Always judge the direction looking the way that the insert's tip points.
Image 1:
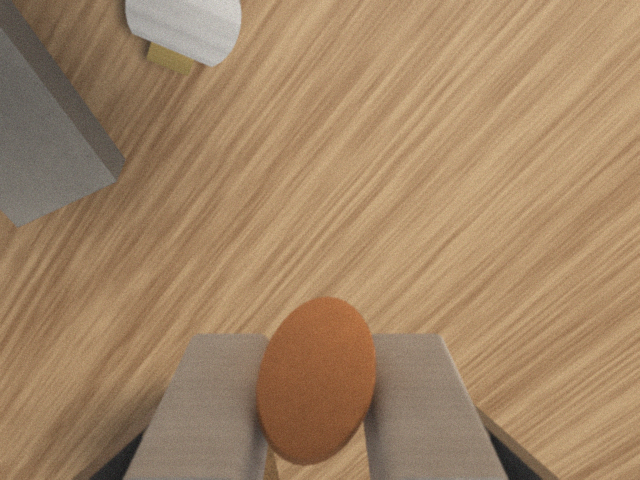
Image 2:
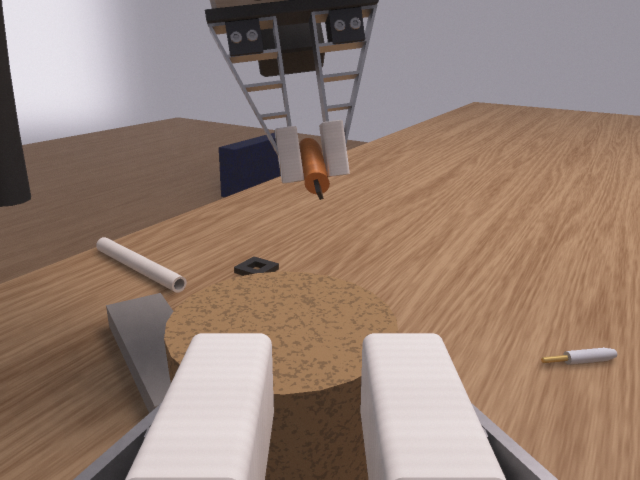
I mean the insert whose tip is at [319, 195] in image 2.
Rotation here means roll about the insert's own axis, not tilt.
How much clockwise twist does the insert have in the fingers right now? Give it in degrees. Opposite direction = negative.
+15

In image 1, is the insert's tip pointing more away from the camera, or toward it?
Away

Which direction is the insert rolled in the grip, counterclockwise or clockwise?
Clockwise
